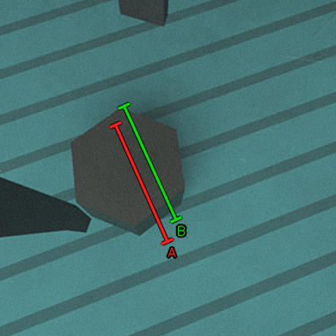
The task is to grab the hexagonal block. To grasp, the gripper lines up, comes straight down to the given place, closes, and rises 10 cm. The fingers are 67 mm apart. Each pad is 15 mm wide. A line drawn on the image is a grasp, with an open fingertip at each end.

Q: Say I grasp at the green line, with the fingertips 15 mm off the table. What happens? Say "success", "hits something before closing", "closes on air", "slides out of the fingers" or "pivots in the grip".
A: success
